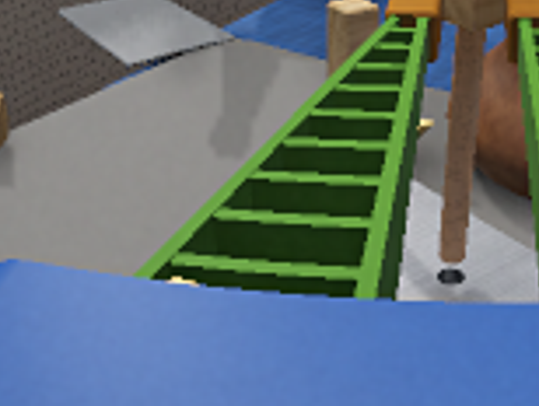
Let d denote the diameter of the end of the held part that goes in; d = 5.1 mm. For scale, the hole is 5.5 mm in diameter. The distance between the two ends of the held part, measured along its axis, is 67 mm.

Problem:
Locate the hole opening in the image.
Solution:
[450, 276]
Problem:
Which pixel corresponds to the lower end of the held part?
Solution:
[451, 259]
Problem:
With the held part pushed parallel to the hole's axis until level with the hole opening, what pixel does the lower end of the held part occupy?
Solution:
[450, 276]
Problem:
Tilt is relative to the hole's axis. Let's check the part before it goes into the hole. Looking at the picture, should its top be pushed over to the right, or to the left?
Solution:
Left
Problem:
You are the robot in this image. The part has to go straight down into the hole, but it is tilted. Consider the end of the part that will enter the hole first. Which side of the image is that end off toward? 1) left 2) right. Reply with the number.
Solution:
1
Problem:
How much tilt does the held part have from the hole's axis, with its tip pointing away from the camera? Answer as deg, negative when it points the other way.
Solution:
0
